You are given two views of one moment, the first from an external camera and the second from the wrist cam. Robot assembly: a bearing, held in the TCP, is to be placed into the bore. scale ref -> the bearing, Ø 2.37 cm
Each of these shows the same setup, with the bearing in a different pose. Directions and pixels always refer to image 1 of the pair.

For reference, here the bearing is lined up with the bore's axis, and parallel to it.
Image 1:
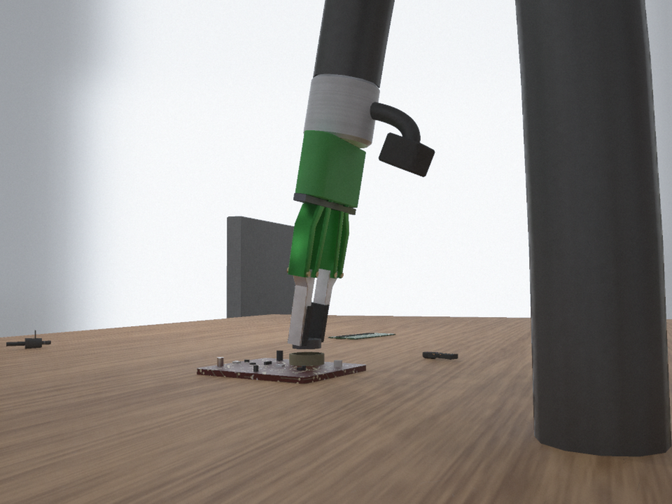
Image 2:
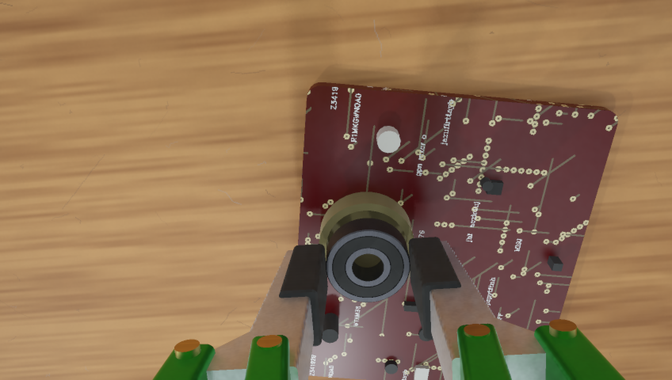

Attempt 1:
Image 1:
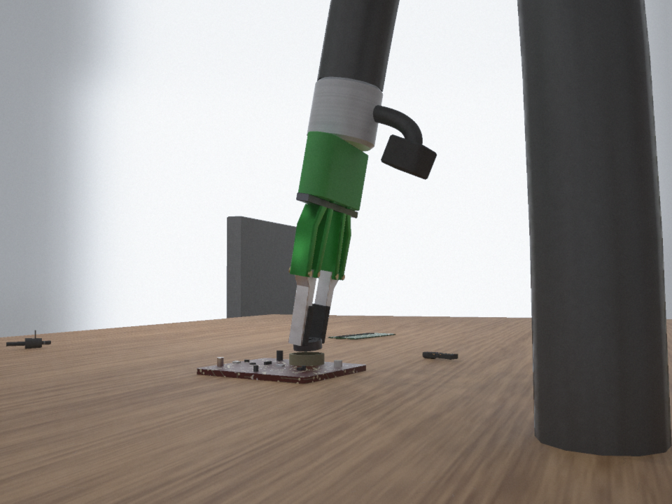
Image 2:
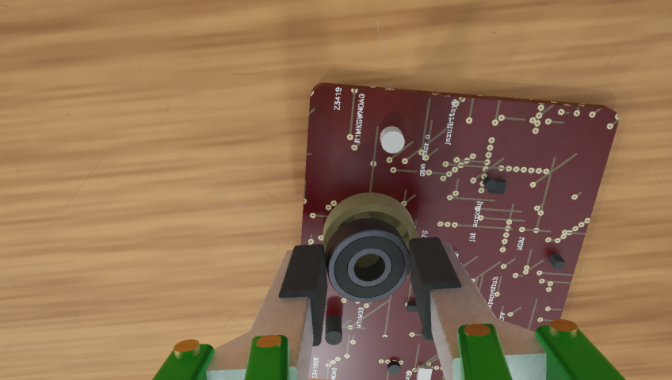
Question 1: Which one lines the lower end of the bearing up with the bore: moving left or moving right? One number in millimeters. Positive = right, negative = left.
-1.0
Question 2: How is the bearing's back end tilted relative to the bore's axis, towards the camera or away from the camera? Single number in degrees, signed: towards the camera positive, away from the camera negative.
6
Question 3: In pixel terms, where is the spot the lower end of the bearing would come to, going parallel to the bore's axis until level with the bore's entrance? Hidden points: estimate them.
(307, 353)
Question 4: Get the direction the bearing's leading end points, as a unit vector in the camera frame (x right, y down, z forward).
[0.07, 1.00, 0.05]

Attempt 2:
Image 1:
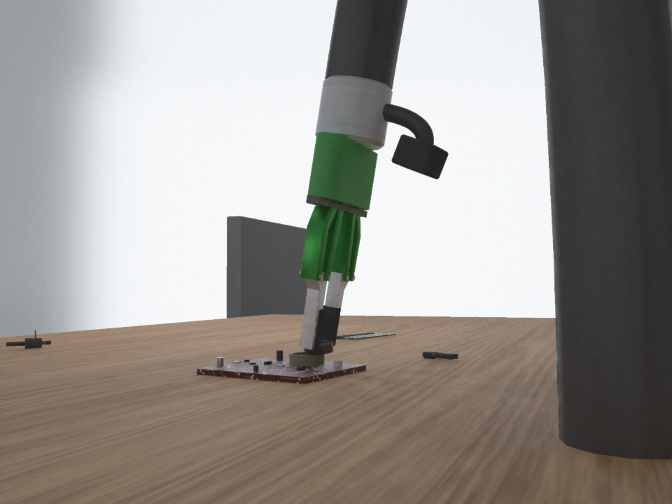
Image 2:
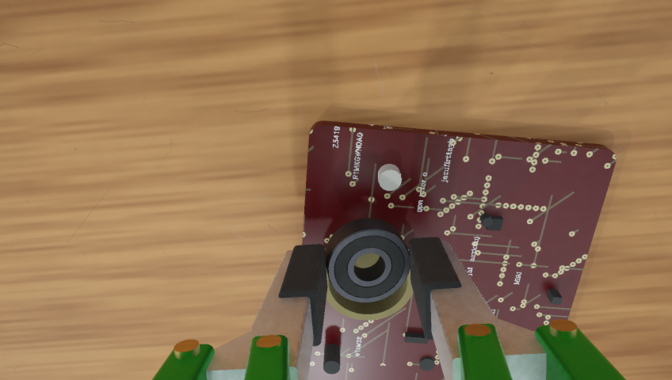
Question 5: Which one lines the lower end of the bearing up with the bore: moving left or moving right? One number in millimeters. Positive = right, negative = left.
-9.8
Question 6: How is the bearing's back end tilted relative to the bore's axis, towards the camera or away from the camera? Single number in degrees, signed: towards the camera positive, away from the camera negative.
8
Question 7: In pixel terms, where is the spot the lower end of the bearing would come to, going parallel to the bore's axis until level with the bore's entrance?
(318, 353)
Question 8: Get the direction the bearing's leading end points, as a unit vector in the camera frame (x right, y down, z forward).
[0.06, 0.99, 0.09]

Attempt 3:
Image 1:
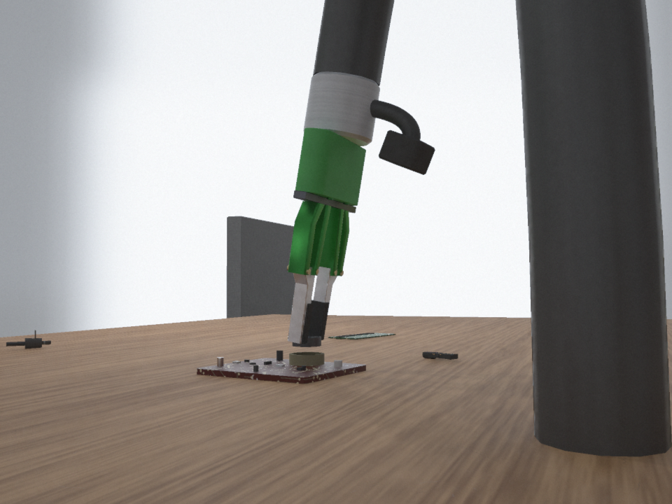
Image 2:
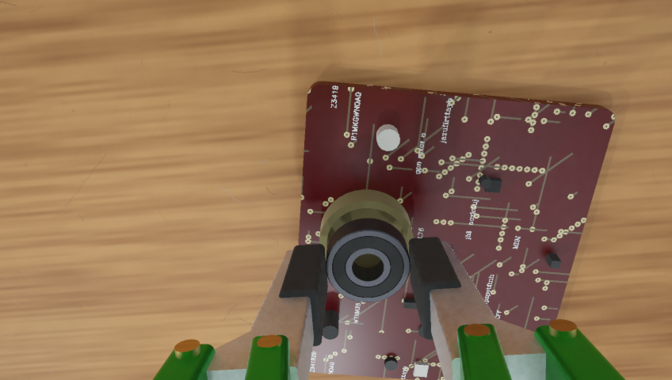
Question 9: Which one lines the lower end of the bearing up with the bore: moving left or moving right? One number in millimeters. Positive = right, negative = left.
-0.1
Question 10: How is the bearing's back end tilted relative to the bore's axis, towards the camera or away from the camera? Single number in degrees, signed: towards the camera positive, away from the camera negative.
0
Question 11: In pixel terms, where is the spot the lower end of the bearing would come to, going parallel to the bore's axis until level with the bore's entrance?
(306, 353)
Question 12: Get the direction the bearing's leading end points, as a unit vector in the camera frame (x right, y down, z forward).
[0.00, 1.00, -0.05]

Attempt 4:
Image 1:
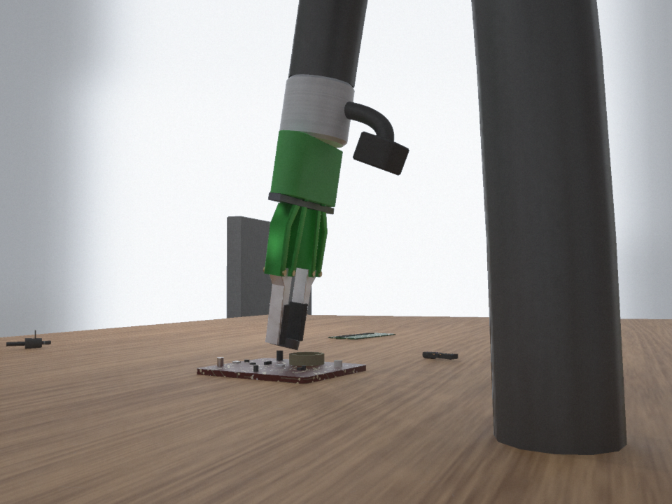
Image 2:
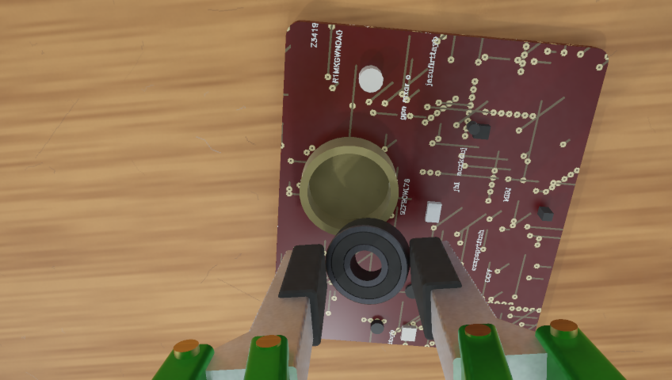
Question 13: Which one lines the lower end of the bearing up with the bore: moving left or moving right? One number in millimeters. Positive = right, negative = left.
18.7
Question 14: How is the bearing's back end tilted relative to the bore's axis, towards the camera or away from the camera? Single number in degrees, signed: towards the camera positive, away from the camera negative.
-7
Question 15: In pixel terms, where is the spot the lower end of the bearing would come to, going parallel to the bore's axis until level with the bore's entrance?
(283, 353)
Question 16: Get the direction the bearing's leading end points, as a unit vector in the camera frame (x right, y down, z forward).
[-0.23, 0.96, -0.18]

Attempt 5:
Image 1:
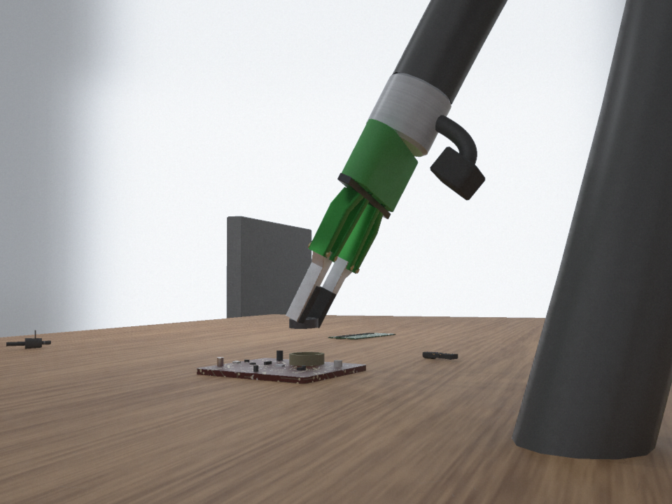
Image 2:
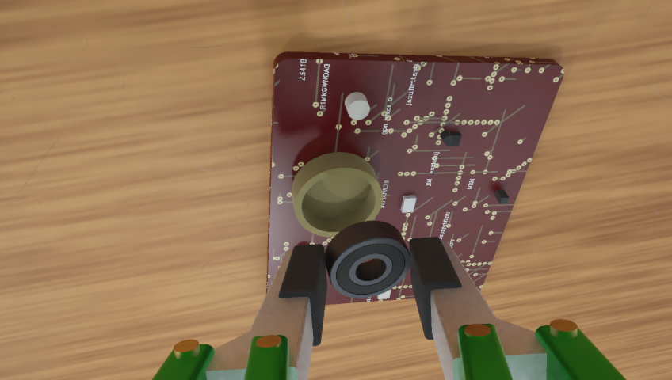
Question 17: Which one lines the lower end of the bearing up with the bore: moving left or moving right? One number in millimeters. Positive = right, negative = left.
2.4
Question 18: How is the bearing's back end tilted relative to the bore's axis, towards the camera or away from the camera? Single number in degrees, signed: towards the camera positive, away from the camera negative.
2
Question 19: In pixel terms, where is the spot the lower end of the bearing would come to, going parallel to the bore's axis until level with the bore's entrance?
(303, 353)
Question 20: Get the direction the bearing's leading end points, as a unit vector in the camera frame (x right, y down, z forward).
[0.02, 1.00, -0.01]
